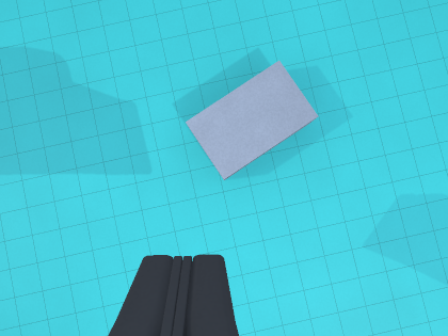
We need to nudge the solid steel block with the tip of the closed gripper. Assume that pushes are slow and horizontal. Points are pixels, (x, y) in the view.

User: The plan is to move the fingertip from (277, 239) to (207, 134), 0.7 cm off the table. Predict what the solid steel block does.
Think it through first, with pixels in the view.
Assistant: In the view, it goes mostly up.
The center of mass is at (250, 122).
The push's line passes left of the center of mass.
Pushing up, left of the center of mass, turns it clockwise.
Answer: It slides, and turns clockwise by about 55° (seen from above).
